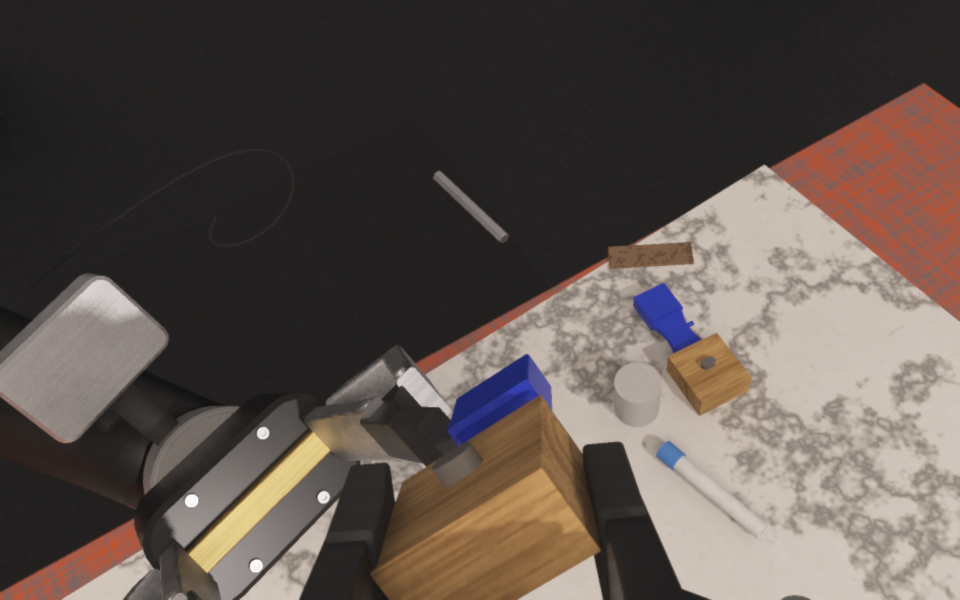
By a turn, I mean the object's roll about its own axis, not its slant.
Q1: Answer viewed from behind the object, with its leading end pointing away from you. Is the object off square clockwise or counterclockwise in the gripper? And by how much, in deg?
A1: Counterclockwise, 28.9 degrees
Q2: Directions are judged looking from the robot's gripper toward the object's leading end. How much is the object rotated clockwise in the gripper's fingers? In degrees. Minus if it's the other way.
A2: -28.9
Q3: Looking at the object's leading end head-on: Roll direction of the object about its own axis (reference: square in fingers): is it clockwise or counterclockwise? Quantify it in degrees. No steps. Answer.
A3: Clockwise, 28.9 degrees
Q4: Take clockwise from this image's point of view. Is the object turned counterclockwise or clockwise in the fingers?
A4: Counterclockwise
